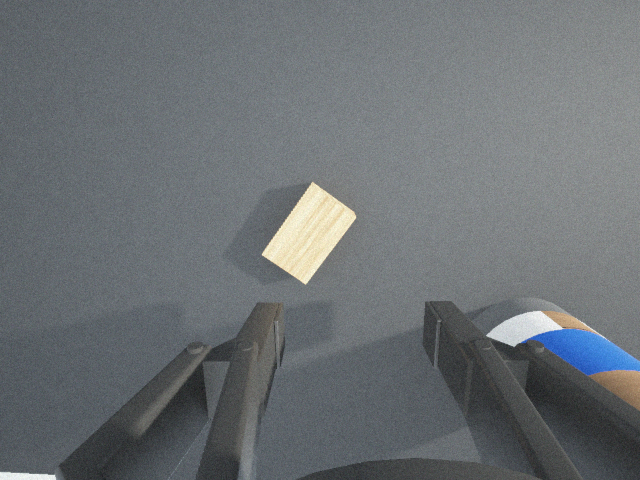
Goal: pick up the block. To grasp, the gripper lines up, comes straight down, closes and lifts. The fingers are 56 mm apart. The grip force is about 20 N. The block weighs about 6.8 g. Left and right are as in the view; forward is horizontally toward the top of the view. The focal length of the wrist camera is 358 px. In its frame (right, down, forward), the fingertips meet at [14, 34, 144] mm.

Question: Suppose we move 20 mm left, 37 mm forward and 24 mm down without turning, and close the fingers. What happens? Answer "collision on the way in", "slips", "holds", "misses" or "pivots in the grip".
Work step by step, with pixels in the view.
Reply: Open fingertips: [243, 222] and [370, 220]
Their height above the table: 7 mm
Way in: clear.
The fingers overlap it by 6 mm from their tips.
Width at the pads: 36 mm
Once gripped, the pads press on it head-on.
Weight: about 6.8 g
Center of mass: [309, 232], 6 mm horizontally from the middle of where it's gripped
The pads can hold that.
Answer: holds

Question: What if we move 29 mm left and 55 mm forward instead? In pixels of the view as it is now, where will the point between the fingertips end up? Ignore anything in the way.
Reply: [279, 187]

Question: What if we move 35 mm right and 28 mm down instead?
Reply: [422, 296]

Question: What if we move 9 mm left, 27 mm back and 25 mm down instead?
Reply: [330, 350]
